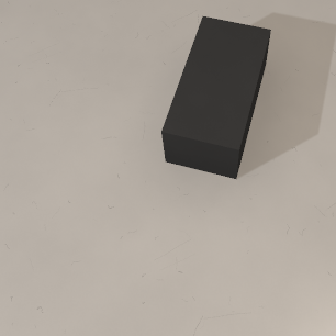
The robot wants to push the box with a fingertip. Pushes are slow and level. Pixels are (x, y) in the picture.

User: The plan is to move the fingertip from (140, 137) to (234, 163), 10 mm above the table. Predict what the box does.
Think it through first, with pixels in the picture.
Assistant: In the picture, it goes mostly right.
The center of mass is at (218, 94). Projected to the push's height, it's at (218, 102).
The push's line passes below the center of mass.
Pushing right, below the center of mass, turns it counterclockwise.
Answer: It slides, and turns counterclockwise by about 45° (seen from above).
